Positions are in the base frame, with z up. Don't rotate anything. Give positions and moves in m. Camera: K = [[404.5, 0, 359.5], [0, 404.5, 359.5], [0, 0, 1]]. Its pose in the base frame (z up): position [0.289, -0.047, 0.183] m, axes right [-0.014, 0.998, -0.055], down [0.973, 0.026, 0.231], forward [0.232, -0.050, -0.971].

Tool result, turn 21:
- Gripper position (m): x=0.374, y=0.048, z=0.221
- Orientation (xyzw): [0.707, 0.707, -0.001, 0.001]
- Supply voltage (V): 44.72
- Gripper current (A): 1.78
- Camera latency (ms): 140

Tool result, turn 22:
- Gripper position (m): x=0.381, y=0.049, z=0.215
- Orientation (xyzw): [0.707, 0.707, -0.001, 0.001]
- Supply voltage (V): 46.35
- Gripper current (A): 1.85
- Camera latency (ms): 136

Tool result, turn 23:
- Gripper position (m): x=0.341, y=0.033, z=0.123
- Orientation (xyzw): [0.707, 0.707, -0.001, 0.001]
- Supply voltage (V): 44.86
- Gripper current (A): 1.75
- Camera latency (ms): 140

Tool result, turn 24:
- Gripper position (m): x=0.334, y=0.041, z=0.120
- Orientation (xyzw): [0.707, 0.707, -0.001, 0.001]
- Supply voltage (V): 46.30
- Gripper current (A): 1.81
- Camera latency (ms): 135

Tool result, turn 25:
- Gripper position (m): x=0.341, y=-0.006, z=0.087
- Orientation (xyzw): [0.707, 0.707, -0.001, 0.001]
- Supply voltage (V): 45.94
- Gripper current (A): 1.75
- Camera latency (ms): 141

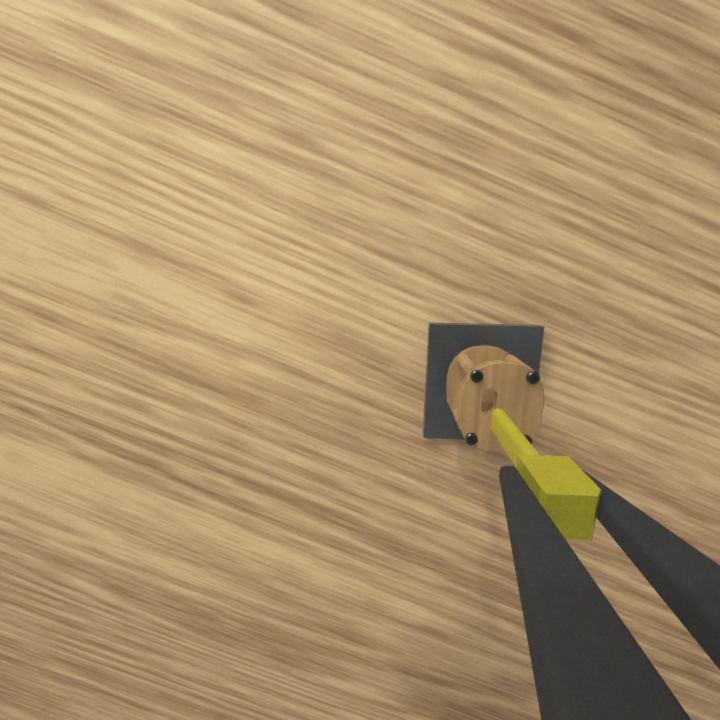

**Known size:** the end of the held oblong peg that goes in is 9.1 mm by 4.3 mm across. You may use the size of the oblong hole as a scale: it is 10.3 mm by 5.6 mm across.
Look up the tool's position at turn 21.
x=0.374, y=0.048, z=0.221

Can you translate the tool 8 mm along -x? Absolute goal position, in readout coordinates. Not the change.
x=0.333, y=-0.006, z=0.087
